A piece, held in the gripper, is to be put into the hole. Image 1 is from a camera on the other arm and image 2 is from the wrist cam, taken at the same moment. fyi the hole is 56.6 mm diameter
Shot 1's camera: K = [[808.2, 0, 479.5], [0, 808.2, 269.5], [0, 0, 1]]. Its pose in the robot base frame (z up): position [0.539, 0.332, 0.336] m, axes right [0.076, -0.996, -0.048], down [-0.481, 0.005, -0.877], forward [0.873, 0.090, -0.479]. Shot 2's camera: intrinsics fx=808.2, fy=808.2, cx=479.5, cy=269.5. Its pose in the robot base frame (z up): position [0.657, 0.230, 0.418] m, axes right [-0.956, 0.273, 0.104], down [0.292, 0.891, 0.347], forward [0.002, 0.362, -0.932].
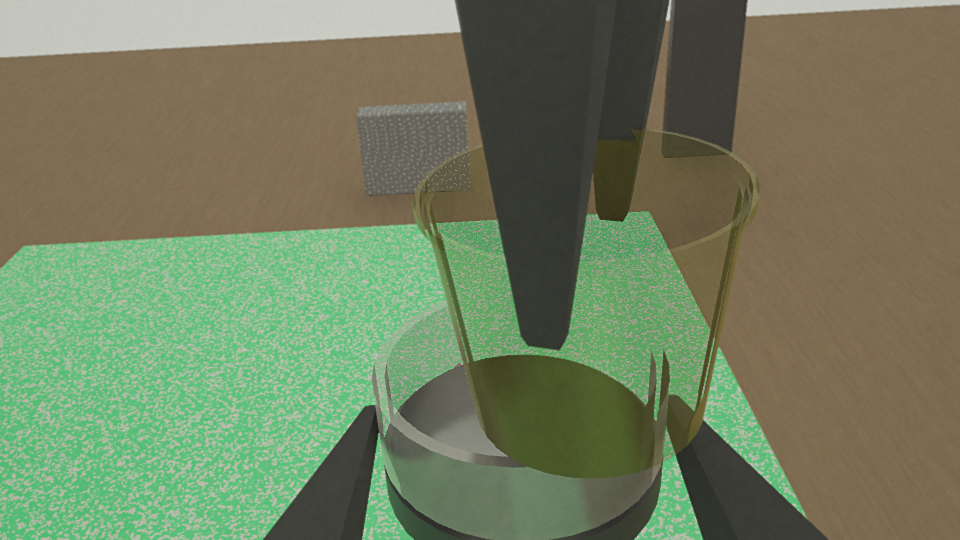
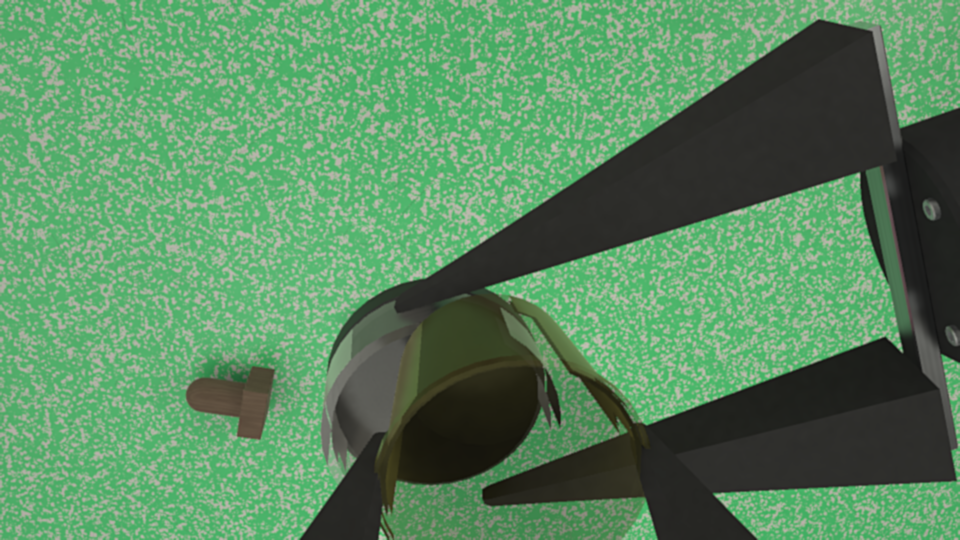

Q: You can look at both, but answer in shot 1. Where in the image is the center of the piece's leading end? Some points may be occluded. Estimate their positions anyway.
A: [588, 398]
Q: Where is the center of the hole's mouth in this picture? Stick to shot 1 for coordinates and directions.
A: [519, 363]
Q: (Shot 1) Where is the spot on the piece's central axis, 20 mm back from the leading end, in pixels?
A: [585, 309]
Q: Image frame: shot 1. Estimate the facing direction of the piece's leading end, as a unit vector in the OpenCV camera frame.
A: [0.09, 0.87, 0.48]
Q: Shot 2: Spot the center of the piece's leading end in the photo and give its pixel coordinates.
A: [486, 372]
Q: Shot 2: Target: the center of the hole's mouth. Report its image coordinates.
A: [443, 430]
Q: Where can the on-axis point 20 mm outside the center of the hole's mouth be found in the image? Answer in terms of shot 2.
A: [450, 475]
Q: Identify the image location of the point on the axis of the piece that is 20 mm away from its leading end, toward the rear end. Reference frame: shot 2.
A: [497, 416]
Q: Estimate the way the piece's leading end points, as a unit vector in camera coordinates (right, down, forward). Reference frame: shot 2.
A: [-0.12, -0.38, 0.92]
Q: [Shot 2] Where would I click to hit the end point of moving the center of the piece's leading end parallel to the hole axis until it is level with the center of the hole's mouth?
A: [484, 367]
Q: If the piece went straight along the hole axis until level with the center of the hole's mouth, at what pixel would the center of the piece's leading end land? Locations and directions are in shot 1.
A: [587, 410]
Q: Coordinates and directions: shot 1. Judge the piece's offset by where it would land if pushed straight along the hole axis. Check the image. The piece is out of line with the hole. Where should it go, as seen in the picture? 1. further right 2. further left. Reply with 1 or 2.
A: 2
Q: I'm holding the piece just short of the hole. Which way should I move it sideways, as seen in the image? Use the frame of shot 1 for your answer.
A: Left.
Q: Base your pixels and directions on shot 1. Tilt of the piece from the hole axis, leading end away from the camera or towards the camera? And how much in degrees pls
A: 1° towards
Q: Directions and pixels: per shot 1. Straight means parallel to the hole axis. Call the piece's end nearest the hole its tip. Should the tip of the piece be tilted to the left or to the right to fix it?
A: The tip should be tilted to the left.
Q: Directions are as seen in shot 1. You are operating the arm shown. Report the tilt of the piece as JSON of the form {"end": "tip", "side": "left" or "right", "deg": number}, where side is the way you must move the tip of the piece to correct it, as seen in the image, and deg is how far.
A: {"end": "tip", "side": "left", "deg": 2}
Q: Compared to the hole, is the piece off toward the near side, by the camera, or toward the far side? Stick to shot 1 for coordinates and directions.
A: Toward the near side, 15.1 mm.
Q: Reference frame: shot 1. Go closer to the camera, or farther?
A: Farther.
